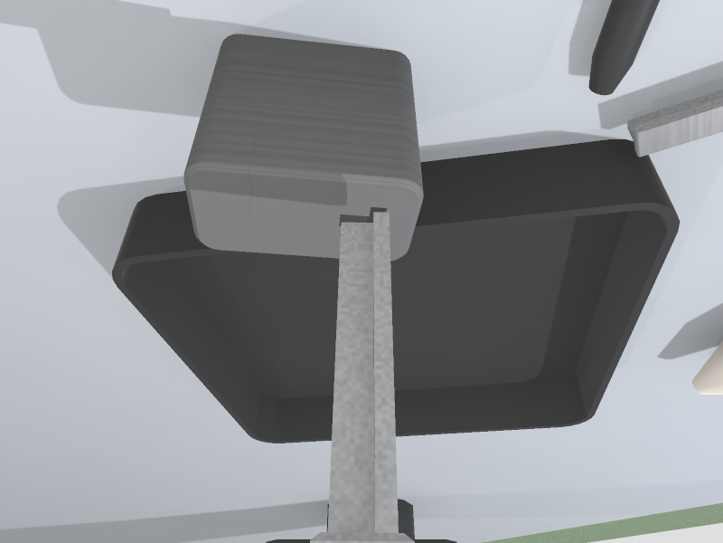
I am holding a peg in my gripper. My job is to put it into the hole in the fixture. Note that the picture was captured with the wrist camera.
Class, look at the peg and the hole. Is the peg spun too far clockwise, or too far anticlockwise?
anticlockwise
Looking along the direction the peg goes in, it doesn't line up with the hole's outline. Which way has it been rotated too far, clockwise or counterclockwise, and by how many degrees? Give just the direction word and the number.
counterclockwise 7
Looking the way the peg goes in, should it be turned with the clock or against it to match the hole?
With it
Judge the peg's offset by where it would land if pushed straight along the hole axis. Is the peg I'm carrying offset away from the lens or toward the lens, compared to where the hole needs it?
It's offset toward the lens.
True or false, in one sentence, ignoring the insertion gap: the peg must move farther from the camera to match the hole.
True, it must move farther from the camera.
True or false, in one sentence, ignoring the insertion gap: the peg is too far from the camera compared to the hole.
False, it is not too far from the camera.
